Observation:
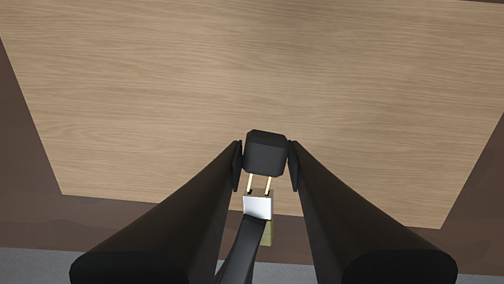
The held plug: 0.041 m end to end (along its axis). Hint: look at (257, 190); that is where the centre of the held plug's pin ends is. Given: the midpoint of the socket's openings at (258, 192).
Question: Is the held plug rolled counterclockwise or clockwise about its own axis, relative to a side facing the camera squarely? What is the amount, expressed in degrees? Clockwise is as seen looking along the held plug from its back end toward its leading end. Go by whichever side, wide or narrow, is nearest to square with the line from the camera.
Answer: counterclockwise, 5 deg

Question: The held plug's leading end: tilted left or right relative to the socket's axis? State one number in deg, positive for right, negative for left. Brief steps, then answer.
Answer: Leading end at (257, 190)
30 mm back along its center line: (265, 151)
If it were straight, that would be at (256, 150)
The difference has a component of 9.0 px right
At about 1.53 px/mm, that's 9.0 / 1.53 = 5.9 mm
Its back end leans asin(5.9 / 30) = 11° that way, so its leading end points left
Final answer: -11

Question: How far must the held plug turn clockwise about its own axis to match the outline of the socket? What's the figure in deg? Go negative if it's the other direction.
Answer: 10

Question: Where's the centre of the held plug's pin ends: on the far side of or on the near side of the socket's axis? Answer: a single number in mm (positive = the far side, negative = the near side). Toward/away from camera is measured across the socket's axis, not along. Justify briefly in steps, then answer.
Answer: Leading end at (257, 190), socket at (258, 192)
Gap along the axis ≈ 4.4 mm
Pushed straight in, it lands at (257, 196)
Its miss has a component of 3.7 px to the near side
Scale that way ≈ 0.73 px/mm
Offset = 3.7 / 0.73 = 5.1 mm
Final answer: -5.1
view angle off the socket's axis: 60 deg
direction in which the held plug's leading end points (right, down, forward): [-0.20, 0.92, 0.35]
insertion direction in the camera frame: [0.00, 0.94, 0.34]
